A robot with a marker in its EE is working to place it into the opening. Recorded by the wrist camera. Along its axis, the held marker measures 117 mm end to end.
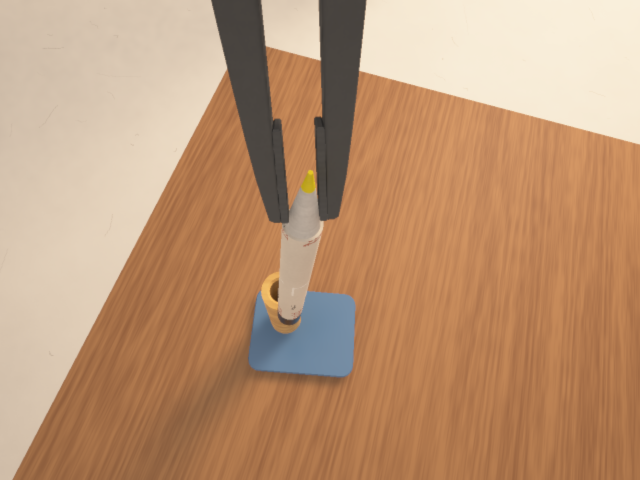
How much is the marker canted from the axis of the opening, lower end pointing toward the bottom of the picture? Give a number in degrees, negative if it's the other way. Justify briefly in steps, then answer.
Lower end at (289, 314)
50 mm back along its center line: (294, 278)
If it were straight, that would be at (285, 285)
The difference has a component of 7.3 px toward the top of the picture
At about 2.64 px/mm, that's 7.3 / 2.64 = 2.8 mm
Its rear end leans asin(2.8 / 50) = 3° that way, so its lower end points toward the bottom of the picture
So: 3

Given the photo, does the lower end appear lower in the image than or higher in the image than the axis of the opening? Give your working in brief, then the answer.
Lower end at (289, 314), opening at (281, 290)
Gap along the axis ≈ 1.2 mm
Pushed straight in, it lands at (289, 314)
Its miss has a component of 24.2 px toward the bottom of the picture
Scale that way ≈ 2.02 px/mm
Offset = 24.2 / 2.02 = 12.0 mm
So: lower

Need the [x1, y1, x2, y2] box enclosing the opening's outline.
[269, 279, 293, 302]

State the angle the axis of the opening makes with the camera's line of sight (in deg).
15°

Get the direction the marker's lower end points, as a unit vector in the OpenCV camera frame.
[-0.11, 0.43, 0.90]

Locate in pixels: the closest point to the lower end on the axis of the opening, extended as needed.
(281, 289)

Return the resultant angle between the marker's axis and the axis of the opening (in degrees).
5°

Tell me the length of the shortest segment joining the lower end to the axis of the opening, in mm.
12.7 mm
